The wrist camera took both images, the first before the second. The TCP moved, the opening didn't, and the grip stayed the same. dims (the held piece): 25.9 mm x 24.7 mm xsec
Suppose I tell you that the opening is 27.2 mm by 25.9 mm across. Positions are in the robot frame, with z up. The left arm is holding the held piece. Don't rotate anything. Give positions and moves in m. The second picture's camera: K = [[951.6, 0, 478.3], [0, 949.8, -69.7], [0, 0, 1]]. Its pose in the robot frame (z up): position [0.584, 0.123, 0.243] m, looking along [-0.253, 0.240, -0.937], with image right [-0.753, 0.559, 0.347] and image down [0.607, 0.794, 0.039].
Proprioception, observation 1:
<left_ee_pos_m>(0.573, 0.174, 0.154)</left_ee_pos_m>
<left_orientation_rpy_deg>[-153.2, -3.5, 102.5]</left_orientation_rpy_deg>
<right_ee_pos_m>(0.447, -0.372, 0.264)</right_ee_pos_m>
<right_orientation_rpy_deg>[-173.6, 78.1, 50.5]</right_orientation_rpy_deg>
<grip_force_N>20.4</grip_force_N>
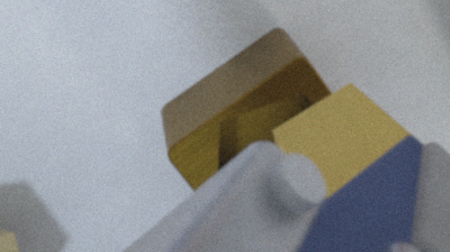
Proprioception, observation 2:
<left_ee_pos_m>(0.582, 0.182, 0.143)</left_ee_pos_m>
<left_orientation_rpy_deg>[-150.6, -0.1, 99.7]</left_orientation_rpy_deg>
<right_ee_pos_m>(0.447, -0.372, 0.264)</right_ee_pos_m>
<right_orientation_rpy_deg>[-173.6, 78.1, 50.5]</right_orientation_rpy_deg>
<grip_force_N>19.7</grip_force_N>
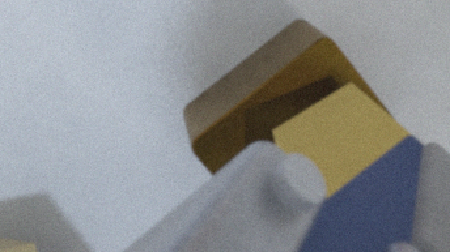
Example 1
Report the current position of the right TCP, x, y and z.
(0.447, -0.372, 0.264)

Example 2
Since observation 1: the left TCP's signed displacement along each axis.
(0.009, 0.008, -0.011)

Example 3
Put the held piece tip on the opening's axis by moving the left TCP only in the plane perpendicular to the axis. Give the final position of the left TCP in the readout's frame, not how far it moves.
(0.586, 0.179, 0.143)

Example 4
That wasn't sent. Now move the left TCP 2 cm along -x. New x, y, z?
(0.562, 0.182, 0.143)
